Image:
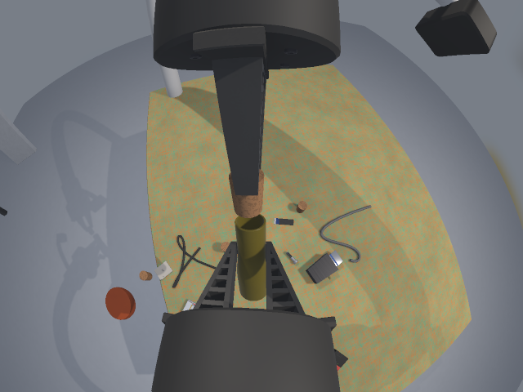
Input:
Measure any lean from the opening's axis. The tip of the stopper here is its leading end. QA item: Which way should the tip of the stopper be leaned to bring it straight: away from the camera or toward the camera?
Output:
The tip should be leaned 7° toward the camera.
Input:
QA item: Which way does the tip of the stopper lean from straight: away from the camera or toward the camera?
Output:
The tip leans 7° away from the camera.
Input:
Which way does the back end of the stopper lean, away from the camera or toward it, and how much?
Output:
Toward the camera, 7 degrees.
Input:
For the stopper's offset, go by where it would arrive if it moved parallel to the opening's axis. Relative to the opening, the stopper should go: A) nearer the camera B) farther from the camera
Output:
B
